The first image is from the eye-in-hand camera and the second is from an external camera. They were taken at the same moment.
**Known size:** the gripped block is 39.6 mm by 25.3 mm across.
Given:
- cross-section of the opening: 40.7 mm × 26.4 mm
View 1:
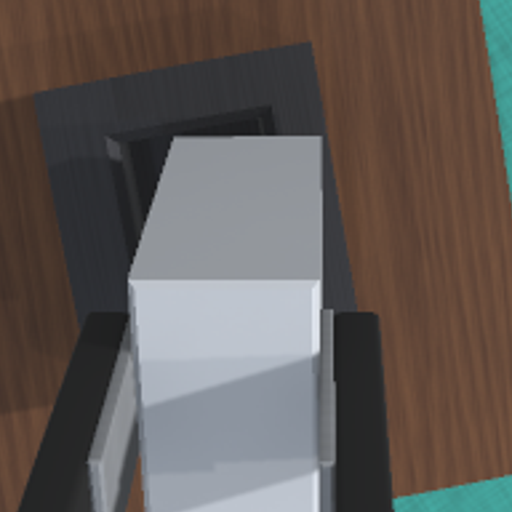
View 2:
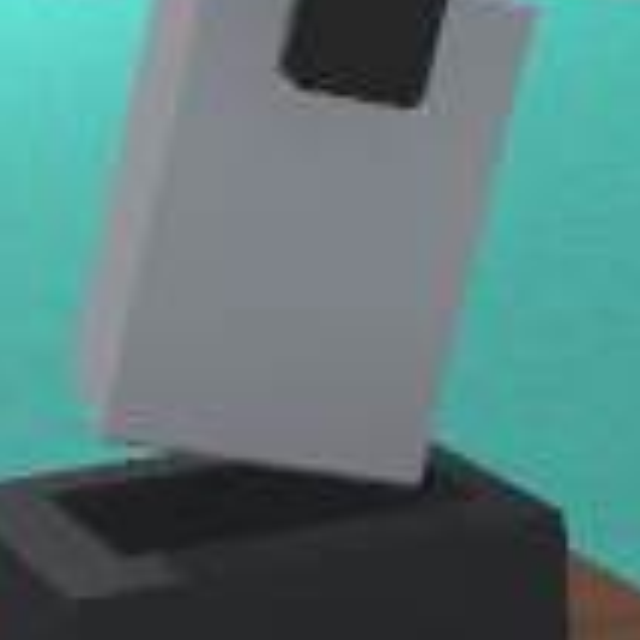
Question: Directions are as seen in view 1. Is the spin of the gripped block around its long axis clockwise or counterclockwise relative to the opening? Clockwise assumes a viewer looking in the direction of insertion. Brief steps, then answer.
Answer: Across its tip, its midline runs from [184, 241] to [316, 241]
Matched to the opening, that would run from [185, 251] to [315, 231]
So it's rolled about 9° clockwise
=> clockwise

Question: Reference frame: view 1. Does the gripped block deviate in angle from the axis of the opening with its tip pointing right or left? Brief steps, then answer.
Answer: Tip at [250, 241]
50 mm back along its center line: [232, 375]
If it were straight, that would be at [261, 287]
The difference has a component of 29.2 px left
At about 7.01 px/mm, that's 29.2 / 7.01 = 4.2 mm
Its rear end leans asin(4.2 / 50) = 5° that way, so its tip points right
=> right

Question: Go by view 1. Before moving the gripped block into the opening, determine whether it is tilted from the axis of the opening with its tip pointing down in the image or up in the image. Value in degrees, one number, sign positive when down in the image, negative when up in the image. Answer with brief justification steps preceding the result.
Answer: Tip at [250, 241]
50 mm back along its center line: [232, 375]
If it were straight, that would be at [261, 287]
The difference has a component of 90.5 px down in the image
At about 6.88 px/mm, that's 90.5 / 6.88 = 13.2 mm
Its rear end leans asin(13.2 / 50) = 15° that way, so its tip points up in the image
=> -15

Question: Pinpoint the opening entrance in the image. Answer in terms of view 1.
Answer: [210, 241]

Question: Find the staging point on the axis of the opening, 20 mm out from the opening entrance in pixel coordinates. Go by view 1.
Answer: [210, 256]

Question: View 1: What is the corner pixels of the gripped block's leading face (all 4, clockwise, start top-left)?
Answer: [180, 140], [316, 139], [316, 336], [189, 336]

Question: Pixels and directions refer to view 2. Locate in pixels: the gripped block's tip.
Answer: [240, 433]

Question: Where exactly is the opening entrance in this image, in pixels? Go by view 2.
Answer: [259, 495]

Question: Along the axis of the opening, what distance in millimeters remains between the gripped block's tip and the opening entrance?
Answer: 6.1 mm

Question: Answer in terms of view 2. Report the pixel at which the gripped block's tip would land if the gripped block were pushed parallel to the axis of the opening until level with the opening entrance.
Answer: [243, 481]

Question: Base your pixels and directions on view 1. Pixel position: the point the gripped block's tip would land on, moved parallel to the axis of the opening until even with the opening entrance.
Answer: [249, 236]
